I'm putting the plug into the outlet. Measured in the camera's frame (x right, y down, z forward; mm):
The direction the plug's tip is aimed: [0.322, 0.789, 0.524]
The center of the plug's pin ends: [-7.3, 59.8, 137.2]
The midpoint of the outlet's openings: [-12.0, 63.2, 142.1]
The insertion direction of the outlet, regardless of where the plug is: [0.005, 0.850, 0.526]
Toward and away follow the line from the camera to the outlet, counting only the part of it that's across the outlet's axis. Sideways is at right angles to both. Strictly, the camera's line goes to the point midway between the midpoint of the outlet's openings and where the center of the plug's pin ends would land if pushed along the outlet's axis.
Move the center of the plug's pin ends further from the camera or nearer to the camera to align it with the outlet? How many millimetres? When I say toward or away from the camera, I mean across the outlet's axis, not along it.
Further, 2.9 mm
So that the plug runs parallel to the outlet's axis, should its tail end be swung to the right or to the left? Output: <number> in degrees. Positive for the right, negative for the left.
18.6
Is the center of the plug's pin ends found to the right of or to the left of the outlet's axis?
Right
